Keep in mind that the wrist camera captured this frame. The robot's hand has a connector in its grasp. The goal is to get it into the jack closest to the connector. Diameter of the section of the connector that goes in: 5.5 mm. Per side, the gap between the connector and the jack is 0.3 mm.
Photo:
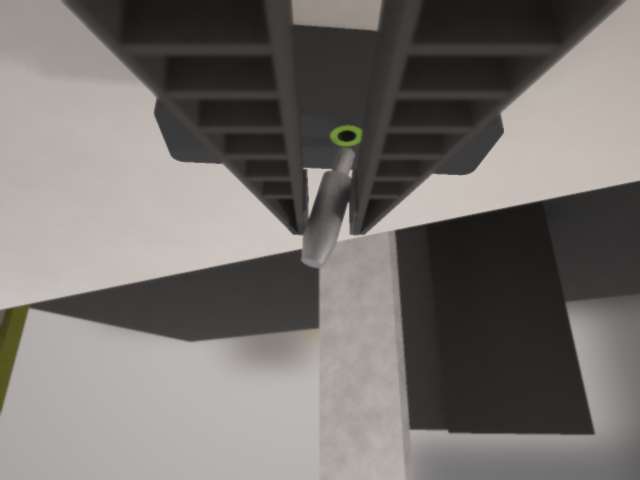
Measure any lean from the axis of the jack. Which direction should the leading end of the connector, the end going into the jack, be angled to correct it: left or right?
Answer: left

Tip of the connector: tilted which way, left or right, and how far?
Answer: 16° to the right

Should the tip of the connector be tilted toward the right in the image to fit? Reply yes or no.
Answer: no

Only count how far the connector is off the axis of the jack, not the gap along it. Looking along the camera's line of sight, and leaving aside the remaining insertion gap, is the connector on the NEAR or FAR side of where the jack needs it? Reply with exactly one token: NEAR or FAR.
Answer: FAR

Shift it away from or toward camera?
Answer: Toward

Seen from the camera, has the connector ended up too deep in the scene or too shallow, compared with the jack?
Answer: Too deep
